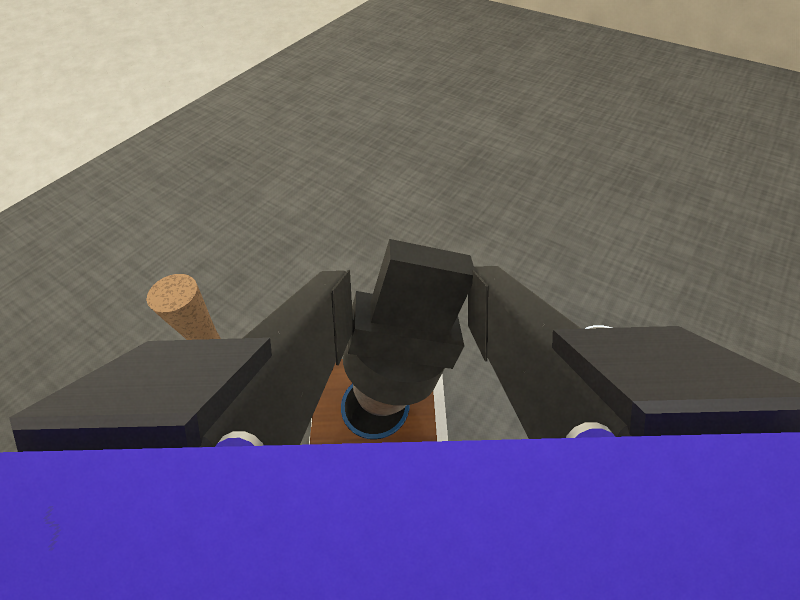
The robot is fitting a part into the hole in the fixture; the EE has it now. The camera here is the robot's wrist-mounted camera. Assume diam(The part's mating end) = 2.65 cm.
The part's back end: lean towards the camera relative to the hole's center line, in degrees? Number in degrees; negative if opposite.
-10
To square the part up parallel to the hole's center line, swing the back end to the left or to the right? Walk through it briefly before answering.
Leading end at (379, 396)
50 mm back along its center line: (408, 319)
If it were straight, that would be at (369, 339)
The difference has a component of 43.6 px to the right
At about 2.63 px/mm, that's 43.6 / 2.63 = 16.6 mm
Its back end leans asin(16.6 / 50) = 19° that way, so its leading end points to the left
Answer: left
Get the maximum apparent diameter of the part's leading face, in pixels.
45 px
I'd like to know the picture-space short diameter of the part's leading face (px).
36 px
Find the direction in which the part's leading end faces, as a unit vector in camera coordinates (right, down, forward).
[-0.27, 0.74, 0.62]
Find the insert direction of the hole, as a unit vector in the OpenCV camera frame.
[0.03, 0.59, 0.80]
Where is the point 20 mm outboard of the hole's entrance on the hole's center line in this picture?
(371, 385)
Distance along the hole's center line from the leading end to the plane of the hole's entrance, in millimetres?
8.2 mm
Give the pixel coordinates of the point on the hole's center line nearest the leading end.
(373, 397)
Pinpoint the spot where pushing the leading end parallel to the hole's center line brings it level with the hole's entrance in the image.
(380, 404)
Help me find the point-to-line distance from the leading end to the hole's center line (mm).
2.5 mm
